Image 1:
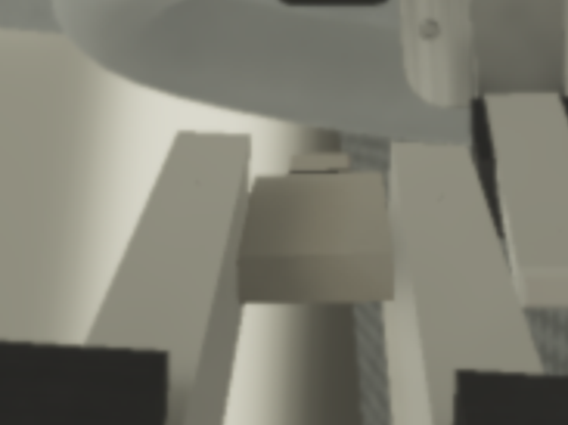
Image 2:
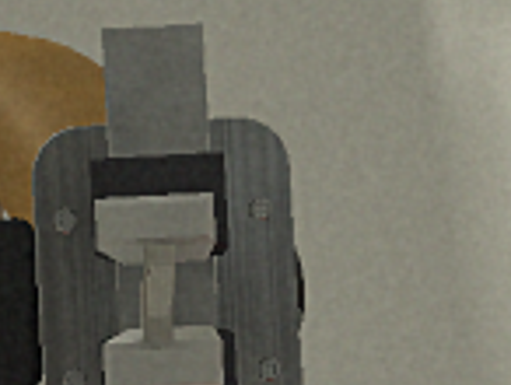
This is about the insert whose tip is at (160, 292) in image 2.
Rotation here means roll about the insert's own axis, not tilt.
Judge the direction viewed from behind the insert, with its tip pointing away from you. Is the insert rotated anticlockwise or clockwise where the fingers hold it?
anticlockwise
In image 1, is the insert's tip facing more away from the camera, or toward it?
away
